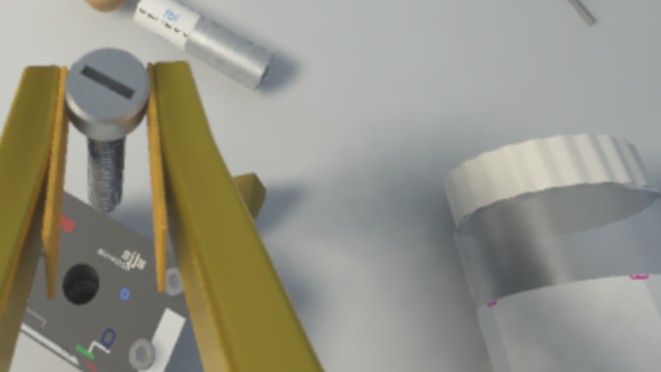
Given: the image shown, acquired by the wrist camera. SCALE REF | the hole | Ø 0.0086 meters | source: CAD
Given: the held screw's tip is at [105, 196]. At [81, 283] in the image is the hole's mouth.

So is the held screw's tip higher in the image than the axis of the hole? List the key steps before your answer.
Leading end at [105, 196], hole at [81, 283]
Gap along the axis ≈ 13.1 mm
Pushed straight in, it lands at [106, 213]
Its miss has a component of 70.6 px up in the image
Scale that way ≈ 4.61 px/mm
Offset = 70.6 / 4.61 = 15.3 mm
Final answer: yes

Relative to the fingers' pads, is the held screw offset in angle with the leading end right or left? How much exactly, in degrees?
left, 1°

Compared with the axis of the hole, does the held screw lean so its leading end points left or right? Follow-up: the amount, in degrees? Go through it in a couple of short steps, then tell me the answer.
Leading end at [105, 196]
50 mm back along its center line: [107, 88]
If it were straight, that would be at [101, 103]
The difference has a component of 4.9 px right
At about 5.63 px/mm, that's 4.9 / 5.63 = 0.9 mm
Its rear end leans asin(0.9 / 50) = 1° that way, so its leading end points left
Final answer: left, 1°

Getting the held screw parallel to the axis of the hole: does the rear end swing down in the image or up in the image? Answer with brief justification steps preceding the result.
Leading end at [105, 196]
50 mm back along its center line: [107, 88]
If it were straight, that would be at [101, 103]
The difference has a component of 15.3 px up in the image
At about 5.34 px/mm, that's 15.3 / 5.34 = 2.9 mm
Its rear end leans asin(2.9 / 50) = 3° that way, so its leading end points down in the image
Final answer: down

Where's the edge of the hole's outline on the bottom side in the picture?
[79, 305]

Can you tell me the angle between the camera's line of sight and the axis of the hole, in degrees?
12°
